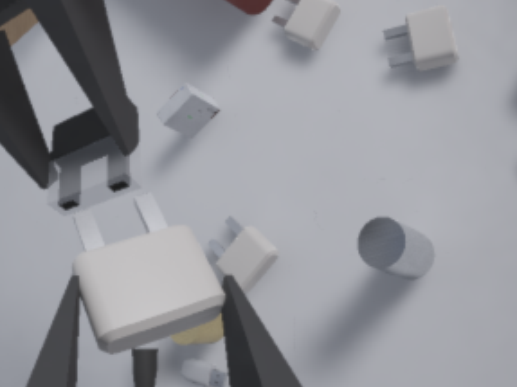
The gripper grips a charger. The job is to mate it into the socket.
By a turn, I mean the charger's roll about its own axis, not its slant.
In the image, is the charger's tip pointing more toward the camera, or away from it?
Away
